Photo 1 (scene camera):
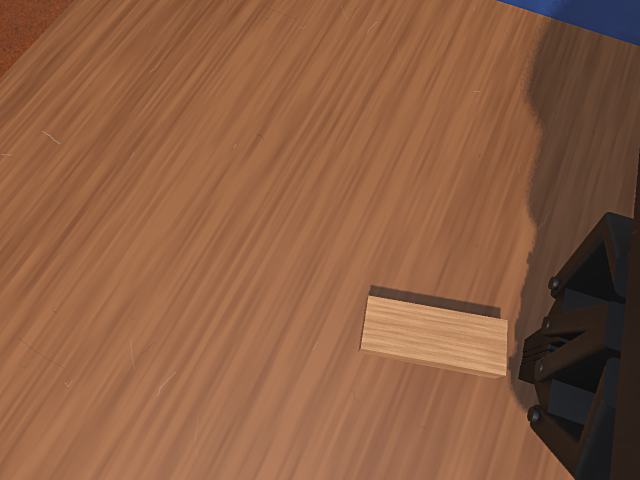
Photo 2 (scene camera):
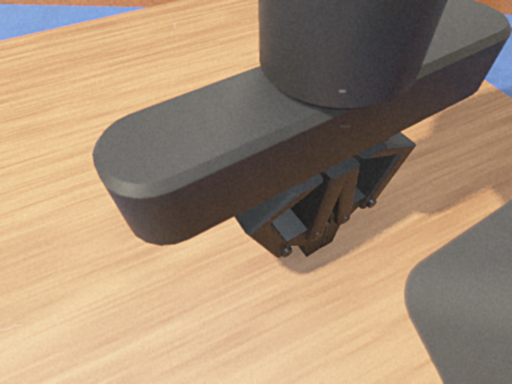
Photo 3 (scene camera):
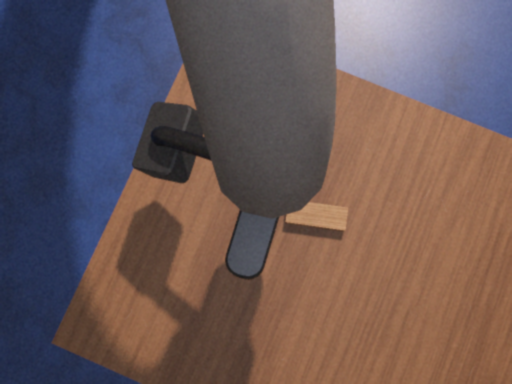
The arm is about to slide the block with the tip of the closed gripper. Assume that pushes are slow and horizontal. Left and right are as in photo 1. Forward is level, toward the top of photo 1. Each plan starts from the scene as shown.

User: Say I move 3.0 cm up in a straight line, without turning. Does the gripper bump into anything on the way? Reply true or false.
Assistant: false

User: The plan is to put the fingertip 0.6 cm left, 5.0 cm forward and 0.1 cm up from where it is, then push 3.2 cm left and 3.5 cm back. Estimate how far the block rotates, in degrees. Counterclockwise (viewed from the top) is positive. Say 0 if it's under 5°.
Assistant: -9

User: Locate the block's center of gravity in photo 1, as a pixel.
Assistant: [431, 336]

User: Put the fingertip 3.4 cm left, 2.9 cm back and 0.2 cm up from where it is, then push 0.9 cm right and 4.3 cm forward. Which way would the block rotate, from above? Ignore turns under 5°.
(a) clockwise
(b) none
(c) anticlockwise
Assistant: c

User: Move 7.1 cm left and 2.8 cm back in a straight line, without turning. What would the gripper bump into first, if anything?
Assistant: The block

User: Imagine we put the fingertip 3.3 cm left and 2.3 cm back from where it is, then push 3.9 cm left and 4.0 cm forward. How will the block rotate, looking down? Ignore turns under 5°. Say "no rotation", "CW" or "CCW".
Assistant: CW

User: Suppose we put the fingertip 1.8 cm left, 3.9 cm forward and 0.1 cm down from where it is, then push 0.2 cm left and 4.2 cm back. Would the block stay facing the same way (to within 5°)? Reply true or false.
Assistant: false

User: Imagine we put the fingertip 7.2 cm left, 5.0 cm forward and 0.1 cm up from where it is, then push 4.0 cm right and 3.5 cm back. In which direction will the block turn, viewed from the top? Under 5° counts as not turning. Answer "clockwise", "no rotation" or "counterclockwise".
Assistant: clockwise

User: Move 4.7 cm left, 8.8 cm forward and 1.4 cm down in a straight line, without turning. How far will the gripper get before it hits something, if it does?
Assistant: About 0.9 cm

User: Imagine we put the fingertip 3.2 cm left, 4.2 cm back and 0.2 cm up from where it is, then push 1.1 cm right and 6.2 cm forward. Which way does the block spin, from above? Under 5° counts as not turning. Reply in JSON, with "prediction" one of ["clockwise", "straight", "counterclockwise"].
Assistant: {"prediction": "counterclockwise"}
